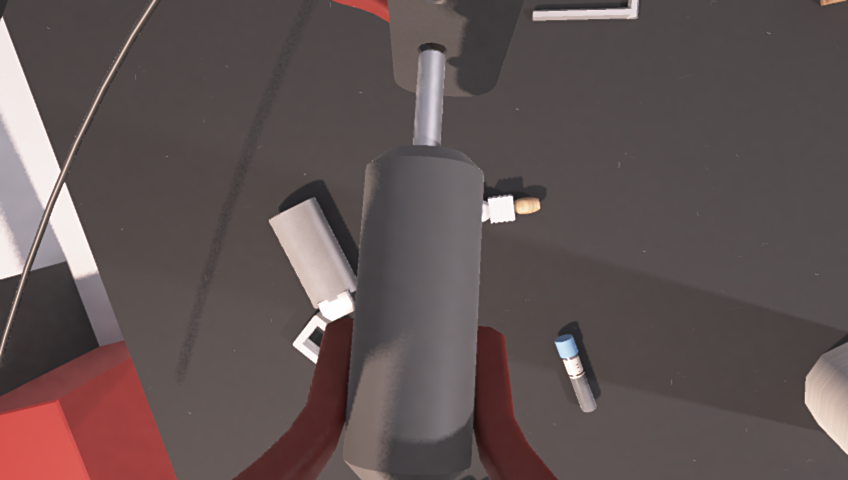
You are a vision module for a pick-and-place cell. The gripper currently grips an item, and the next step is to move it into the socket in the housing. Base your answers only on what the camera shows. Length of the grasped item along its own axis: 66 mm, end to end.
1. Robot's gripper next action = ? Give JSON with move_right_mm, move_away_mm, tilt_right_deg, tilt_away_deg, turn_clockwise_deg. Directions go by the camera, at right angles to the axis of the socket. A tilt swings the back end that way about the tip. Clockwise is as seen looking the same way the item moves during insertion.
{"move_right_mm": 0.0, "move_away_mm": 0.0, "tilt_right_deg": 0, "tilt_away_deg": 0, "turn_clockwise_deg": 0}
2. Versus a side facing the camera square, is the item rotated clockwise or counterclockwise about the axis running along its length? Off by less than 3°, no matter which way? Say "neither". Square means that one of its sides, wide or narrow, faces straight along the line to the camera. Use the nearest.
neither
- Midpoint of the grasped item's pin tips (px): (430, 80)
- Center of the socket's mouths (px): (434, 24)
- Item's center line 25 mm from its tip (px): (422, 215)
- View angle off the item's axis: 65°
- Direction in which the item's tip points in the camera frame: [0.06, -0.99, 0.16]
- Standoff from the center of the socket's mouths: 10.9 mm
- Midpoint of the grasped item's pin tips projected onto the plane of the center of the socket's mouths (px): (434, 24)
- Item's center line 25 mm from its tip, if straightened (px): (422, 215)
